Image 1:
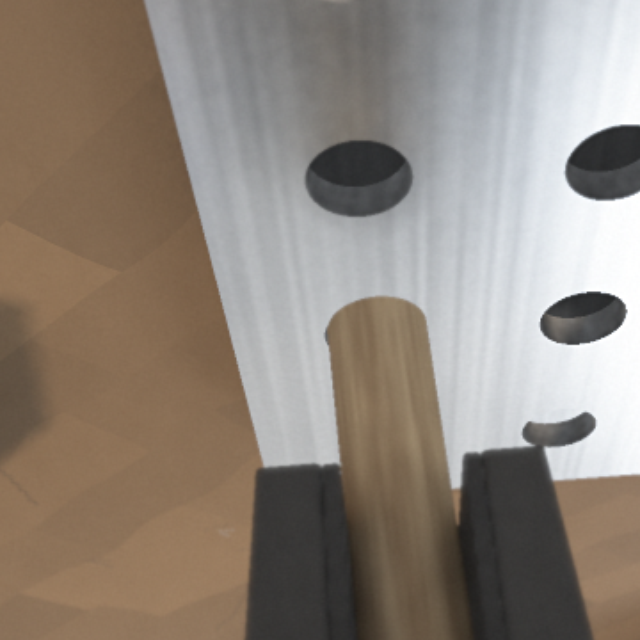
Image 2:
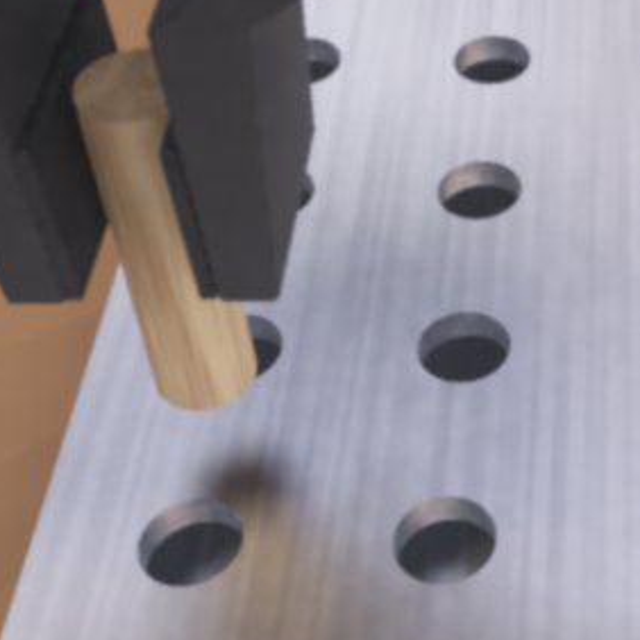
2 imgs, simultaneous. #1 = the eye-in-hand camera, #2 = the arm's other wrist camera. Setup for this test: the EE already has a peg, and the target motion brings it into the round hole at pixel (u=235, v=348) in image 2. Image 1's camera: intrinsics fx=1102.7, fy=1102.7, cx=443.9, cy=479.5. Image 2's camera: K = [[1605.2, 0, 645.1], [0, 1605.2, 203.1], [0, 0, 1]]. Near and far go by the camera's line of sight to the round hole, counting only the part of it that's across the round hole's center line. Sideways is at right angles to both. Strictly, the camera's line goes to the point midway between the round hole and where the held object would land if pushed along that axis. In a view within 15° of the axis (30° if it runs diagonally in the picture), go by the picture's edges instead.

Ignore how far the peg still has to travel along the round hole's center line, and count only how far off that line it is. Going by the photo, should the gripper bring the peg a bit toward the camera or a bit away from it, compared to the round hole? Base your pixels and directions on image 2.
A bit away from the camera, 9 mm.

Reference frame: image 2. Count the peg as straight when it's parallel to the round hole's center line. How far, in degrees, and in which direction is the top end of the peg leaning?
2° to the right

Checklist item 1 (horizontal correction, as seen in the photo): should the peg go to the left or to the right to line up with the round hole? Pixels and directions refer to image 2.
Right

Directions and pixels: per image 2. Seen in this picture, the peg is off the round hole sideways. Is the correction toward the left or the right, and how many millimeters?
Toward the right, 3 mm
